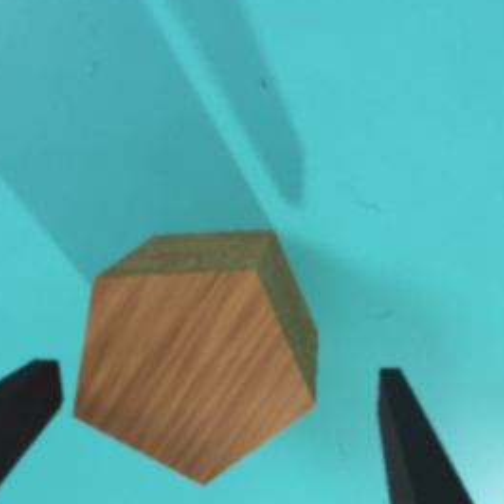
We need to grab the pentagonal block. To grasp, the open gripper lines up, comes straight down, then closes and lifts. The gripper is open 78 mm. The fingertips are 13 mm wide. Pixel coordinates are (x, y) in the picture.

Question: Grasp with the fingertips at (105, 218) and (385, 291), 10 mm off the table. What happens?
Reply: It's held firmly, and lifts cleanly.
